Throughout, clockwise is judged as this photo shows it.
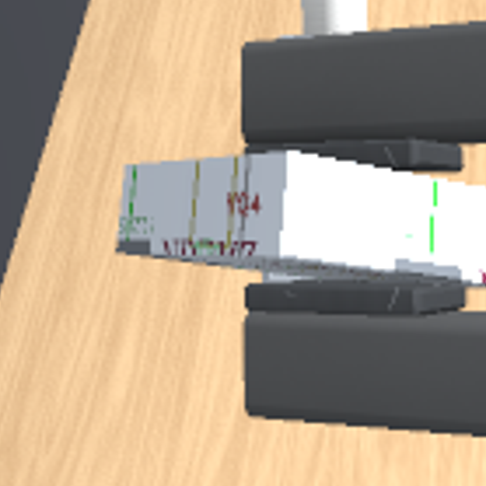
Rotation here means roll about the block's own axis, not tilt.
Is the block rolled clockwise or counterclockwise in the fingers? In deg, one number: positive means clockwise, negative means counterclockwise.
7
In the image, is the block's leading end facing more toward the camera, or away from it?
Away
